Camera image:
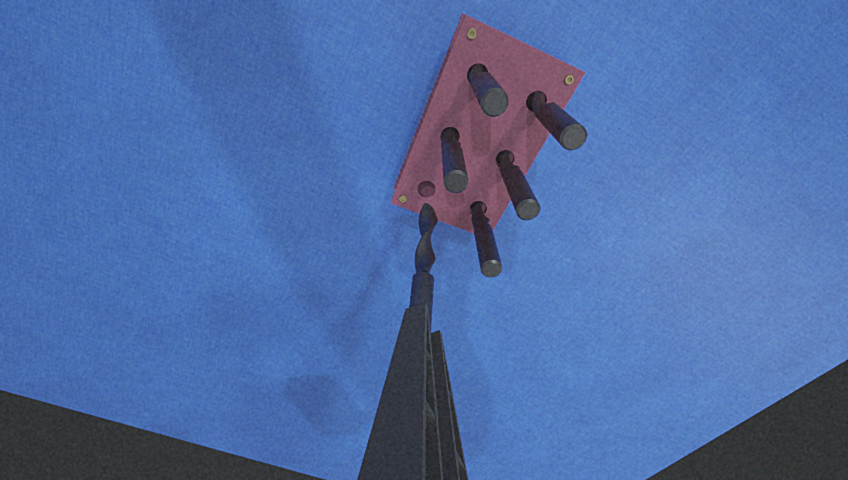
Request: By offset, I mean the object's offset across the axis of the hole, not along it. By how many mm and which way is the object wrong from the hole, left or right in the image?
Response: 2 mm right

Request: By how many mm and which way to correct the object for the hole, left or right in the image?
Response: 2 mm left

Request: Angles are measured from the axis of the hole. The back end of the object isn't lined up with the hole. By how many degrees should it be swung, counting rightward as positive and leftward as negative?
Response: +3°

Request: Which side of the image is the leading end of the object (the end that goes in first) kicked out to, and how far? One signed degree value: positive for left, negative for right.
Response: -3°

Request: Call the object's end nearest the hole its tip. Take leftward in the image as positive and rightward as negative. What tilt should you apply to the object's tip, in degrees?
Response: 3°

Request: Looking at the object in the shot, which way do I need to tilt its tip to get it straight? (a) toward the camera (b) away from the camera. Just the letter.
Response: b

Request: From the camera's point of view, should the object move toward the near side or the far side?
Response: Toward the near side.

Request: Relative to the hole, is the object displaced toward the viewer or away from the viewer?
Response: Away from the viewer
